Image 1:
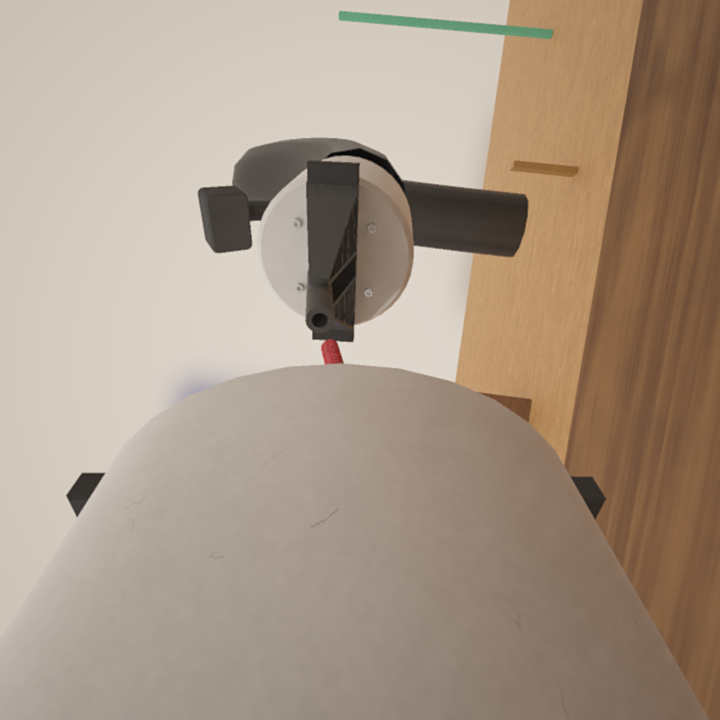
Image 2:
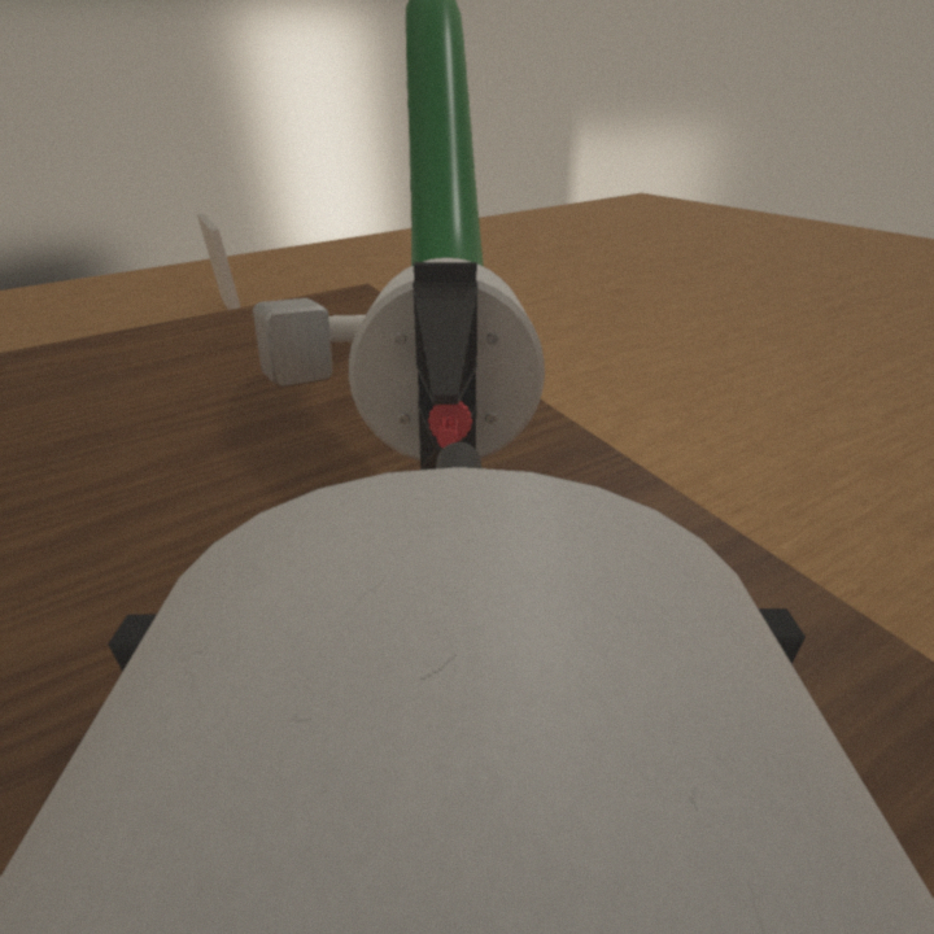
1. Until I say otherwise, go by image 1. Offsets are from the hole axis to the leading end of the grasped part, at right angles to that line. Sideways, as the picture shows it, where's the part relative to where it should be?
Too far right
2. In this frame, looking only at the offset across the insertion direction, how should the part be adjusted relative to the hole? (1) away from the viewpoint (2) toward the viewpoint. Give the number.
1
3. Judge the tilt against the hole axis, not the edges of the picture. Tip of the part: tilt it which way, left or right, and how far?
7° to the right
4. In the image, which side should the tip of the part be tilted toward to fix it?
Right
